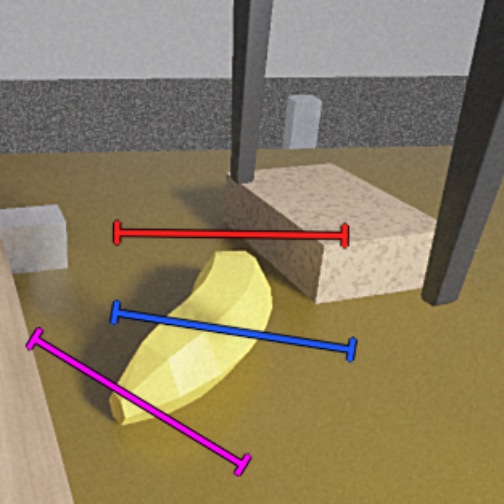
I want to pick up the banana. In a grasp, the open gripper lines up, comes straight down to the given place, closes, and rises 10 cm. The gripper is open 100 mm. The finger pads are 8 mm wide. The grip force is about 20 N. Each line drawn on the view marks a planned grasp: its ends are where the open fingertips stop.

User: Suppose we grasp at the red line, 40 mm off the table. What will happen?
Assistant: The fingers miss it, and close on air.
